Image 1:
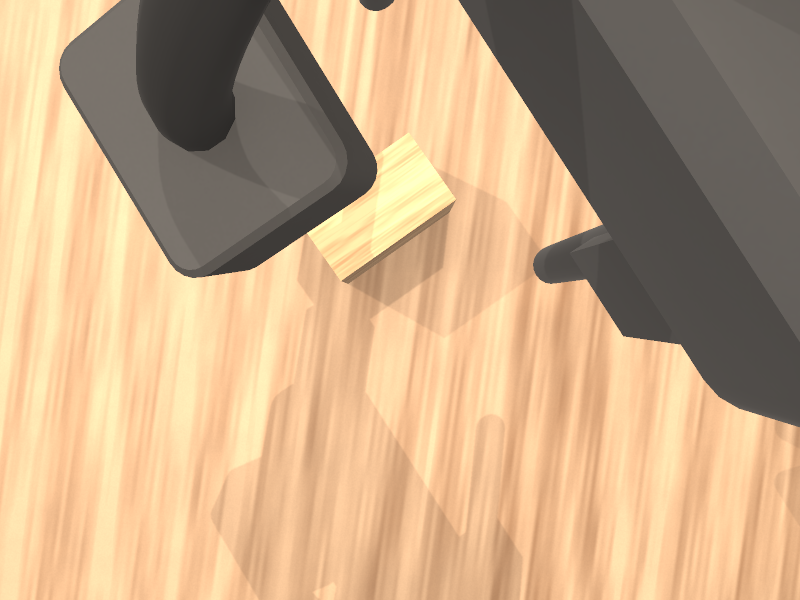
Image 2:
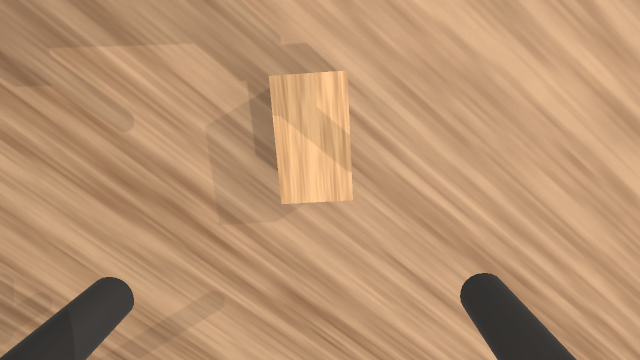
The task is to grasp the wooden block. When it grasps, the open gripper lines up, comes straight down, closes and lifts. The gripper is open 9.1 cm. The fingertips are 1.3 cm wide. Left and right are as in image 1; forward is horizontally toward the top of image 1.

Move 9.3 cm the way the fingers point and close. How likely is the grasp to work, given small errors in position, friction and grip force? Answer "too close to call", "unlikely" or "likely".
unlikely
